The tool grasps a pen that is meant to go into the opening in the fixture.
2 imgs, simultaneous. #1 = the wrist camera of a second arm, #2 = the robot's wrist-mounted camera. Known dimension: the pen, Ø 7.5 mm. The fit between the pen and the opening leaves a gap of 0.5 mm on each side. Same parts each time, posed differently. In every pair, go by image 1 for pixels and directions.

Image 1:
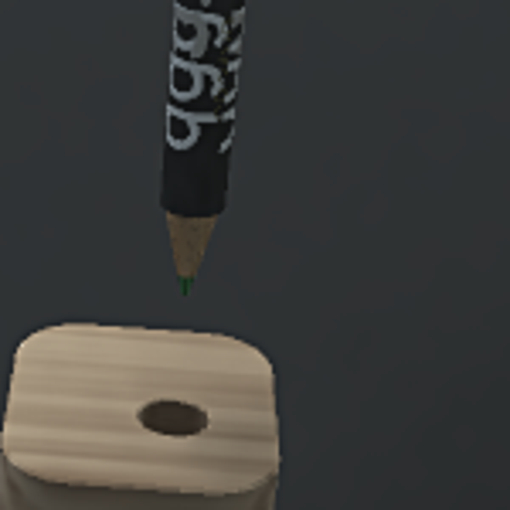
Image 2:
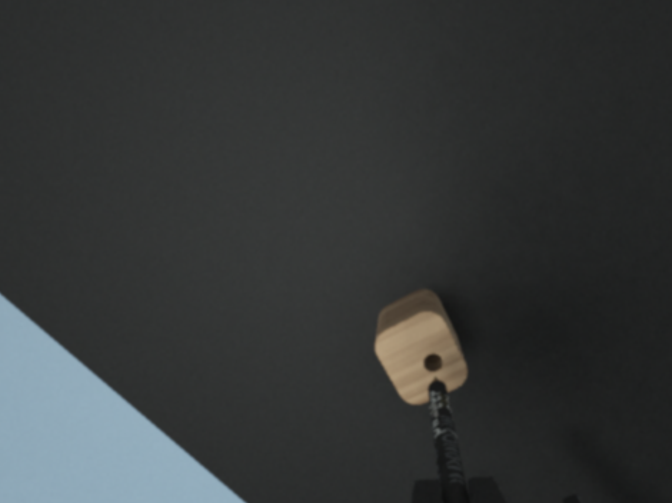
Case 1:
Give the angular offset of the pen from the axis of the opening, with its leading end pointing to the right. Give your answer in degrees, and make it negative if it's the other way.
0
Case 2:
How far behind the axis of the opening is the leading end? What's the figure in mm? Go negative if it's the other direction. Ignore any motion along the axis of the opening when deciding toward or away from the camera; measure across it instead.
0.0
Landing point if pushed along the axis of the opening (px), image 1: (173, 416)

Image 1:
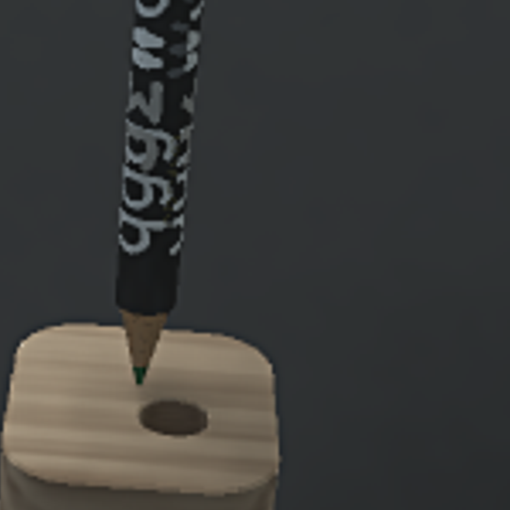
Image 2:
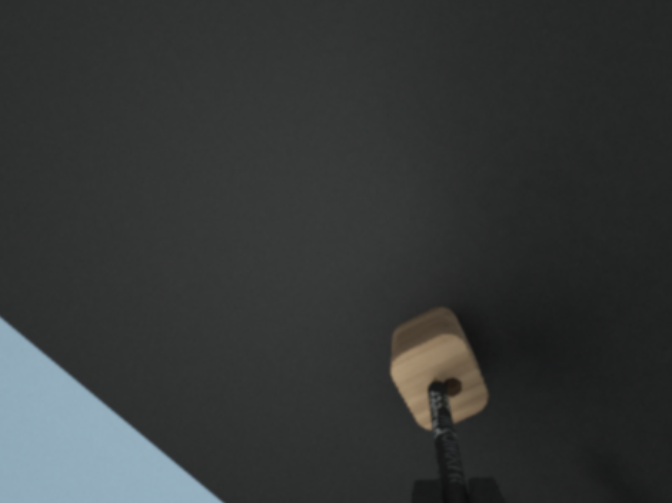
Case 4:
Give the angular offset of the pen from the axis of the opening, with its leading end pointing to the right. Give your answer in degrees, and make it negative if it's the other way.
0
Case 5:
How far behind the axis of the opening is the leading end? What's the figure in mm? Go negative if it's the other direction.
7.2
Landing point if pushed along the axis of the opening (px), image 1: (138, 384)
